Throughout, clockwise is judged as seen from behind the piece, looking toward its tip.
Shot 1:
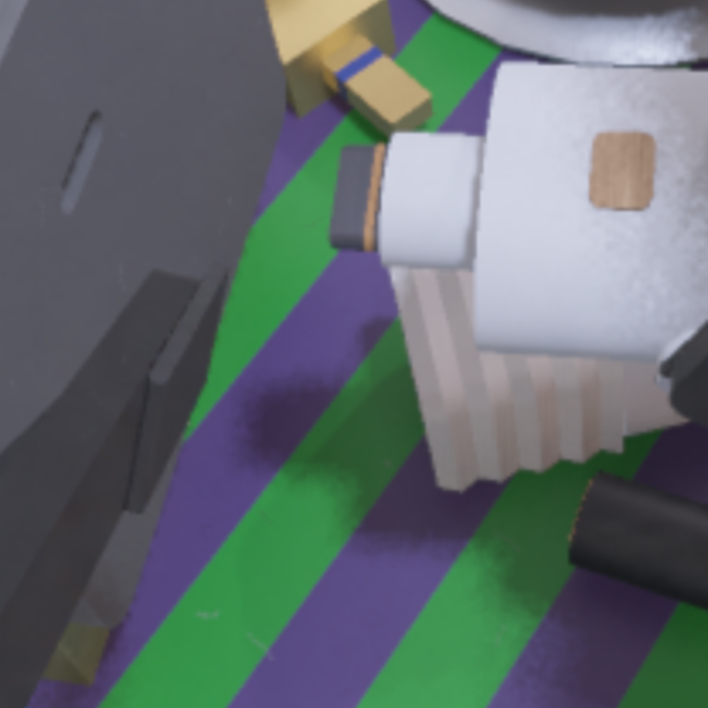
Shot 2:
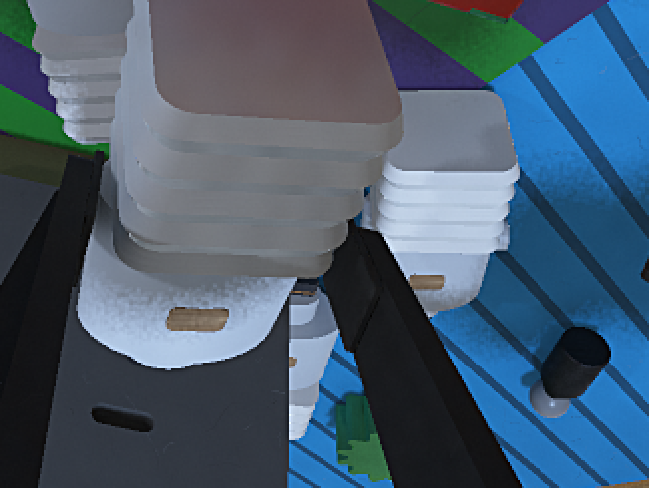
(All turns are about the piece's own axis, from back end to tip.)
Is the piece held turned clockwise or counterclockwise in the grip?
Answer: Counterclockwise

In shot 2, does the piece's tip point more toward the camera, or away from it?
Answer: Away

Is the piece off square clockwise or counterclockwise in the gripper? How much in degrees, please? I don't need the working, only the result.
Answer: 10 degrees counterclockwise
